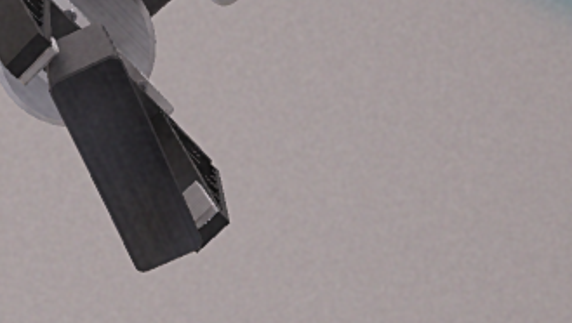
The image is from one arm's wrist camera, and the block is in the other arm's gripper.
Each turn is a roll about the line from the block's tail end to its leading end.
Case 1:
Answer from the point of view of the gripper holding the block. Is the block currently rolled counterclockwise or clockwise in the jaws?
counterclockwise
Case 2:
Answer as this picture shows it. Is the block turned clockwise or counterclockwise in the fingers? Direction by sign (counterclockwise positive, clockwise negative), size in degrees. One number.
-19.9
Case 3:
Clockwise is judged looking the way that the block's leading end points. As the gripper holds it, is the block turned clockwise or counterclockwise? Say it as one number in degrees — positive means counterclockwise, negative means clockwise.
19.9
